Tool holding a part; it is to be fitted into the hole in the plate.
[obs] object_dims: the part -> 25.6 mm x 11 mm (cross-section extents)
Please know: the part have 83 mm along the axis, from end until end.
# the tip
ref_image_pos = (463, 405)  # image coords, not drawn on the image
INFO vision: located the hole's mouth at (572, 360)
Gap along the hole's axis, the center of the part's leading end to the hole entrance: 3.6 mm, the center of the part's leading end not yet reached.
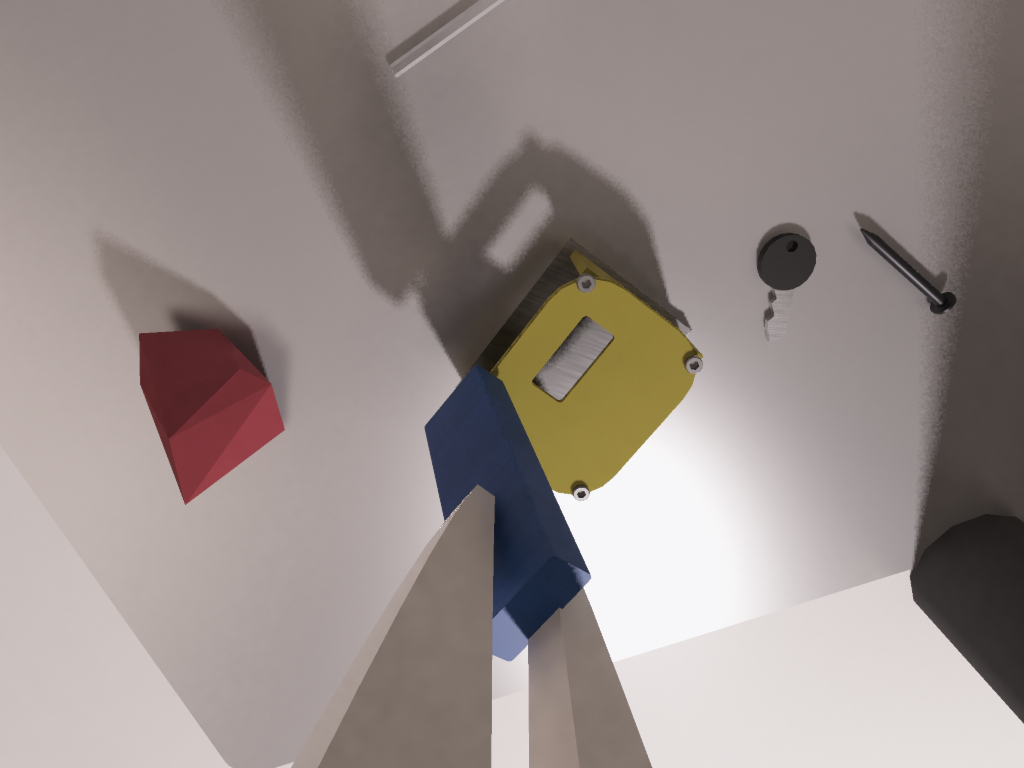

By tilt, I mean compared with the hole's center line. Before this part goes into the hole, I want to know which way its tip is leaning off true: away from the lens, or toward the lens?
Toward the lens
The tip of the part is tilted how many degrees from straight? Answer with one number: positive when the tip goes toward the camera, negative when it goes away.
+8.1°
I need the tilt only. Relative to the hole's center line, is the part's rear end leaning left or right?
Right
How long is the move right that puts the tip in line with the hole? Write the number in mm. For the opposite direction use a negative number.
33.6
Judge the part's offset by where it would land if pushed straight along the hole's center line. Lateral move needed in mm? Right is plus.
33.6 mm
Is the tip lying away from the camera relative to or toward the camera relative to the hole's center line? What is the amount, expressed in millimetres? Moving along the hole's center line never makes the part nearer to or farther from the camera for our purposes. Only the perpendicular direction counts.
9.2 mm away
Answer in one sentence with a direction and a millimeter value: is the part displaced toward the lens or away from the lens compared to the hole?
It is displaced 9.2 mm away from the lens.
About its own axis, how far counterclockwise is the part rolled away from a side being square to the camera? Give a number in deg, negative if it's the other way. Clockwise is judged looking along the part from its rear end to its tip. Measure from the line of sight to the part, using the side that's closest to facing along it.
35.9
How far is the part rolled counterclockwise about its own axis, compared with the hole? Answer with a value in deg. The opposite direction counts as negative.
-2.3
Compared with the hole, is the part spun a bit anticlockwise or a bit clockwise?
clockwise
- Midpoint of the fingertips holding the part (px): (511, 525)
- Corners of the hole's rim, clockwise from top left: (585, 314), (616, 337), (560, 404), (530, 382)
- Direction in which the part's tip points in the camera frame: [-0.22, -0.45, 0.87]
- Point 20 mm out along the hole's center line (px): (580, 384)
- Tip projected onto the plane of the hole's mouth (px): (464, 400)
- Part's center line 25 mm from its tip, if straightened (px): (460, 441)
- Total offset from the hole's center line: 34.8 mm
